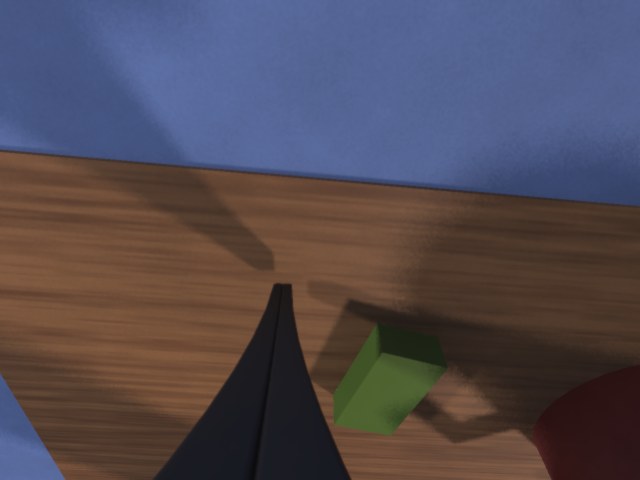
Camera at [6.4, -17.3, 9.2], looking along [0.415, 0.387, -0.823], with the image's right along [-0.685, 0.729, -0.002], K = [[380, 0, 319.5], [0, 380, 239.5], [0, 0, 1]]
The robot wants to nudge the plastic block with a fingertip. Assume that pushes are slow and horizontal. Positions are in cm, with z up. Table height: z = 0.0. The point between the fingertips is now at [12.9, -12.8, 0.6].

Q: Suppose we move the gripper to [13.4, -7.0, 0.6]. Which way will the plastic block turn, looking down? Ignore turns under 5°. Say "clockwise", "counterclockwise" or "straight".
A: clockwise

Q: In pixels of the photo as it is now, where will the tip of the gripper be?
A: [393, 378]
